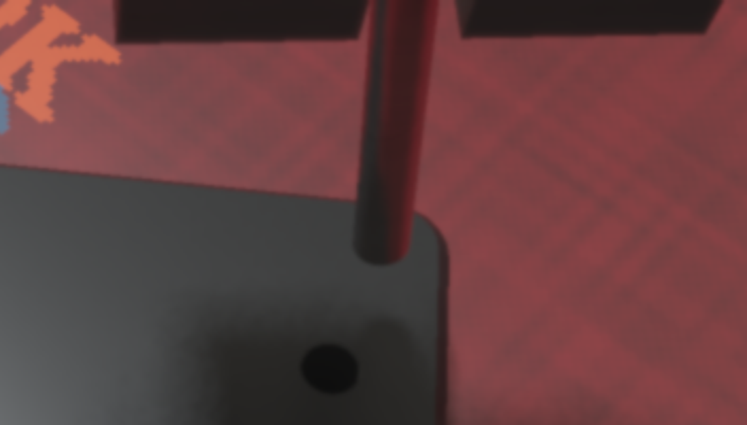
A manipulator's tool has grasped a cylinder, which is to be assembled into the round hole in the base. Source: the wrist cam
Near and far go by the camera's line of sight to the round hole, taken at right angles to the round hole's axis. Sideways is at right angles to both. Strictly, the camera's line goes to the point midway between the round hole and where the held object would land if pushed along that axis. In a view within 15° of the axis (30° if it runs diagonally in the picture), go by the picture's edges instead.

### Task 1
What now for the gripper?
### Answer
Swing the cylinder's back end 9° right, pivoting on its lower end. Shift the cylinder 5.9 mm closer to the camera. Then guide it straight in.
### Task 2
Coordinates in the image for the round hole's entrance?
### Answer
(330, 367)
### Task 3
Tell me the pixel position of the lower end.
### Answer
(380, 247)
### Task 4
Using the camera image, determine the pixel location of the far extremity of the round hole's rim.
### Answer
(339, 344)
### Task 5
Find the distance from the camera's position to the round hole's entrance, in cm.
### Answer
13.1 cm
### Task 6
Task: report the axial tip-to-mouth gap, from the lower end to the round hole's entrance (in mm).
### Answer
8.0 mm
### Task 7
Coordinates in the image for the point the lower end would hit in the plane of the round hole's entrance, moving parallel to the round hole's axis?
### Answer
(359, 307)
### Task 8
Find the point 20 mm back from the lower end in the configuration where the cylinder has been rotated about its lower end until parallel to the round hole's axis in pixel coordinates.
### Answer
(448, 63)
